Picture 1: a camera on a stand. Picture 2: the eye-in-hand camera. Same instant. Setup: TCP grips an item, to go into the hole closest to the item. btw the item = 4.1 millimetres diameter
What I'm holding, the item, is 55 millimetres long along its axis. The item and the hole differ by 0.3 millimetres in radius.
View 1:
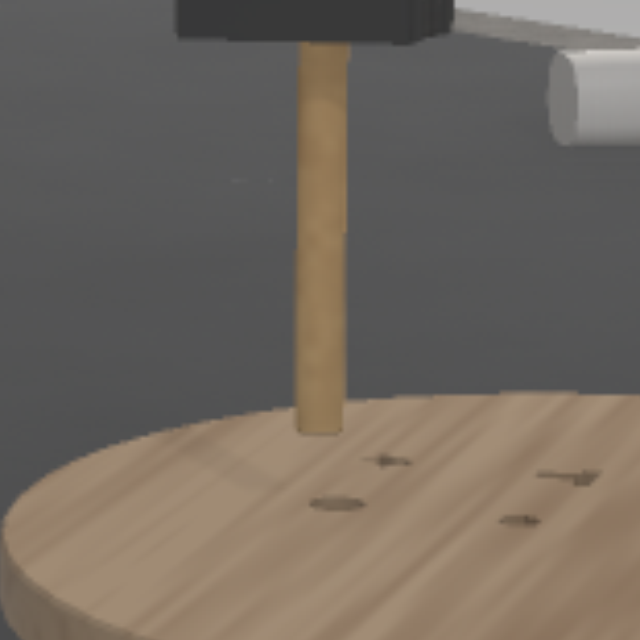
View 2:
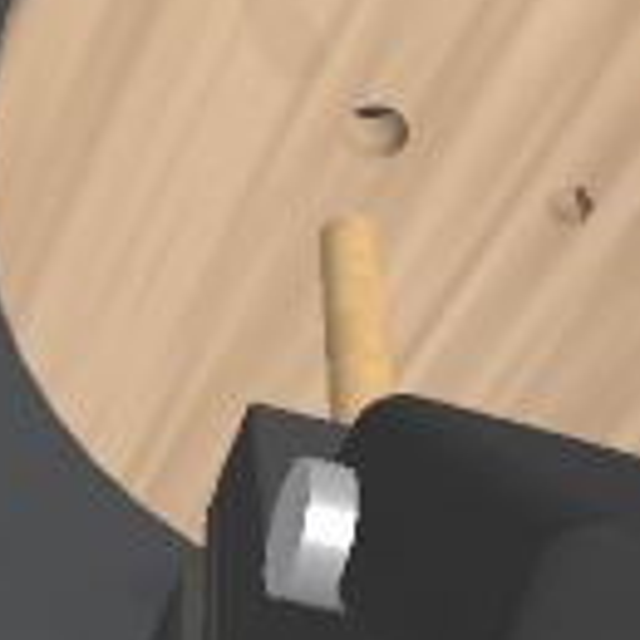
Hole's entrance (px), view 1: (336, 503)
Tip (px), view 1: (318, 432)
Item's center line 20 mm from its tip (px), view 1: (321, 192)
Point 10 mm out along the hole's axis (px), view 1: (338, 387)
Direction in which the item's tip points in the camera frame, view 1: [-0.01, 1.00, 0.05]
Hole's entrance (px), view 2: (374, 133)
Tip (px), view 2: (348, 236)
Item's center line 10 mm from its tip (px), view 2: (356, 322)
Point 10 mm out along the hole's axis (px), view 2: (382, 220)
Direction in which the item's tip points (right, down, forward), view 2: [0.00, -0.72, 0.70]
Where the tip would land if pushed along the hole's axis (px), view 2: (345, 175)
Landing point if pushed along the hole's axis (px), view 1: (317, 515)
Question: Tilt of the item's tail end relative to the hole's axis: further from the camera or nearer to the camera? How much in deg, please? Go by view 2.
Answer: Nearer, 5°
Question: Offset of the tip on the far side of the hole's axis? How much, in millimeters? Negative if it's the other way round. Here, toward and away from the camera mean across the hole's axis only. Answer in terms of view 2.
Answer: 3.6
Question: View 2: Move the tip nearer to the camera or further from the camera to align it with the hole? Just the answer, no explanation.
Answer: Nearer
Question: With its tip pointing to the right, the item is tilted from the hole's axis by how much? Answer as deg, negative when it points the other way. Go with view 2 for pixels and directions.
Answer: -1
